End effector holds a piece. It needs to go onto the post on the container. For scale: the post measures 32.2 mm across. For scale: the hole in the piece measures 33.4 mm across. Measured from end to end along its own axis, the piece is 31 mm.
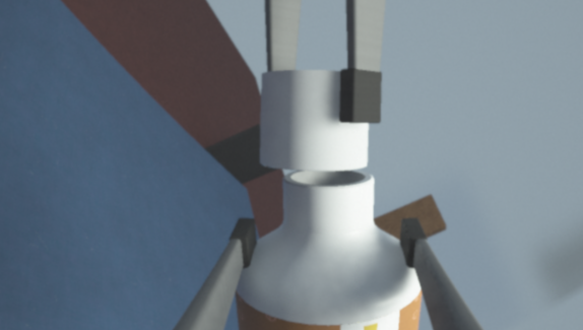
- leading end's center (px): (313, 163)
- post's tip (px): (328, 176)
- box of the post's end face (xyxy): [284, 167, 371, 186]
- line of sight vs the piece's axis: 83 degrees
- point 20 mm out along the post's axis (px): (328, 120)
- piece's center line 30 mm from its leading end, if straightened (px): (313, 76)
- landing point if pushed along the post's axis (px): (313, 177)
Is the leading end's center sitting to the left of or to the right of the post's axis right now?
left
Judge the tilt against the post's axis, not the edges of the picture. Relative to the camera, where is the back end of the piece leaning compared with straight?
Away from the camera
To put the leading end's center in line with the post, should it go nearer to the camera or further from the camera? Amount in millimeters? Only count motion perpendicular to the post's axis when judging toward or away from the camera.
further, 2.5 mm
